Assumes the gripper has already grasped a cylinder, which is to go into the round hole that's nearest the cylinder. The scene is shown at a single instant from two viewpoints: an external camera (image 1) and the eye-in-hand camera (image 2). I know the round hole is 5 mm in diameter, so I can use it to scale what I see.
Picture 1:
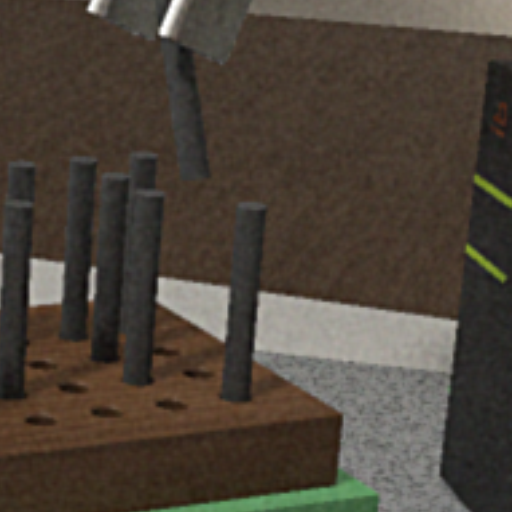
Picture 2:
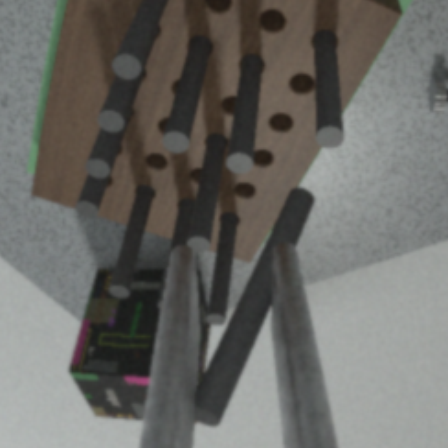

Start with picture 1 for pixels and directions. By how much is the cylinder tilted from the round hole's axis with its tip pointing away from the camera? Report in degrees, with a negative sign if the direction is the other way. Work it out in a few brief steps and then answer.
If it were straight, the cylinder would be seen about 76° from end-on
It's seen about 86° from end-on
Its tail end leans 86 - 76 = 10° farther from the camera, so its tip points closer to the camera
So: -10

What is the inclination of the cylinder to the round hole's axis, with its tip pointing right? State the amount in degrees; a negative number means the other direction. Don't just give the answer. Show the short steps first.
Tip at (196, 178)
10 mm back along its center line: (186, 113)
If it were straight, that would be at (201, 114)
The difference has a component of 14.4 px left
At about 6.72 px/mm, that's 14.4 / 6.72 = 2.1 mm
Its tail end leans asin(2.1 / 10) = 12° that way, so its tip points right
So: 12
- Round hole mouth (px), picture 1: (172, 403)
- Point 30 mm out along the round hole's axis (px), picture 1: (185, 220)
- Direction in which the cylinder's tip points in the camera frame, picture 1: [0.16, 0.98, 0.09]
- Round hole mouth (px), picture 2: (302, 84)
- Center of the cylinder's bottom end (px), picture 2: (301, 197)
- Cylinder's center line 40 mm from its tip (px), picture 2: (209, 403)
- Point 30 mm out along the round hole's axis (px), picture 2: (301, 178)
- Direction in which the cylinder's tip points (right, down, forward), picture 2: [0.37, -0.70, 0.62]
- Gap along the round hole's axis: 36.4 mm
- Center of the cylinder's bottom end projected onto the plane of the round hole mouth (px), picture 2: (302, 77)
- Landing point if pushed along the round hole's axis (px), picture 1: (179, 401)

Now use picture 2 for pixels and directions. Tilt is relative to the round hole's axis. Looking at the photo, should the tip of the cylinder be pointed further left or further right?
It should be pointed further left.

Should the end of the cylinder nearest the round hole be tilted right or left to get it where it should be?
left
